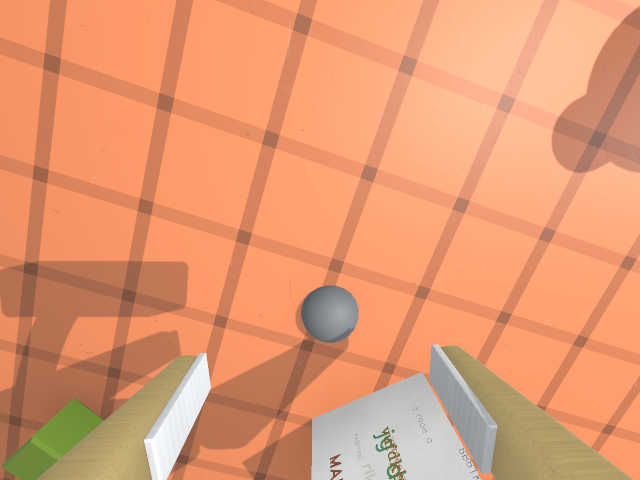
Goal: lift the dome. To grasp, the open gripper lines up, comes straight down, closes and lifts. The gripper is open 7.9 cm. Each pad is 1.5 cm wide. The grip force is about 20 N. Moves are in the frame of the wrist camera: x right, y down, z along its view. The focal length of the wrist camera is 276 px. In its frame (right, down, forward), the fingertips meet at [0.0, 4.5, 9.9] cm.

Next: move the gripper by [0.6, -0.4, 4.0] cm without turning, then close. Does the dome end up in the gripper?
No
